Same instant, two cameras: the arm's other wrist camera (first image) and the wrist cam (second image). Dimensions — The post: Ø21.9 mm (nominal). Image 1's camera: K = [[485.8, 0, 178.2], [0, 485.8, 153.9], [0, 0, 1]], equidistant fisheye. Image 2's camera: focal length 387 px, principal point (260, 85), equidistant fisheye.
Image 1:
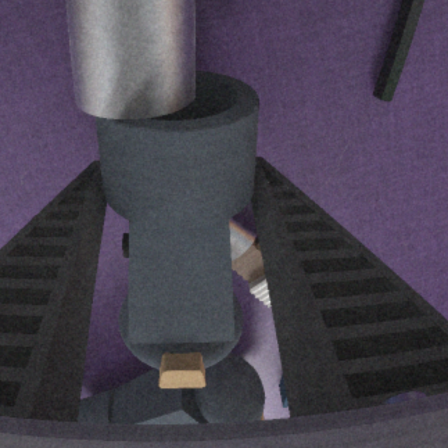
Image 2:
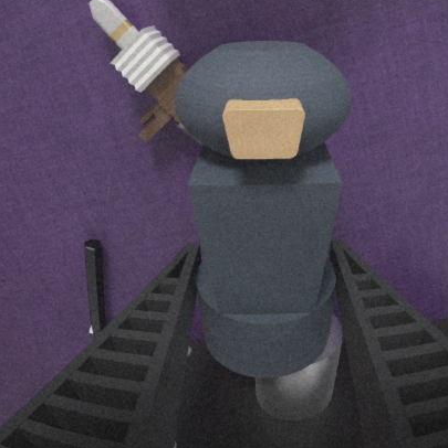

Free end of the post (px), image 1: (135, 94)
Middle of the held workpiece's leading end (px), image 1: (176, 95)
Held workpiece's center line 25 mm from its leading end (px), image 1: (178, 208)
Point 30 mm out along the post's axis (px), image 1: (144, 228)
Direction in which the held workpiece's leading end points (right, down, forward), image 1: [-0.02, -0.88, -0.48]
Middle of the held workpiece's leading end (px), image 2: (266, 330)
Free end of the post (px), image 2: (297, 331)
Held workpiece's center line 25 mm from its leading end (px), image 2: (265, 253)
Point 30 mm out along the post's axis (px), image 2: (302, 235)
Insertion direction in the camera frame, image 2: [0.02, 0.98, 0.22]
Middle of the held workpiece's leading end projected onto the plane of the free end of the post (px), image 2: (266, 331)
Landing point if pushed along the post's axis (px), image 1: (176, 93)

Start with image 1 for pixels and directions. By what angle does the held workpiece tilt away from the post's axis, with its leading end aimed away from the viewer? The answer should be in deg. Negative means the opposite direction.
0

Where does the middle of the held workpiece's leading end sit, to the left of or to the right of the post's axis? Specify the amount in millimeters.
7.5 mm right

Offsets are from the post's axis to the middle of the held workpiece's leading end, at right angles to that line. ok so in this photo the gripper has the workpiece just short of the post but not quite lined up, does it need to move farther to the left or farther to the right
farther to the left
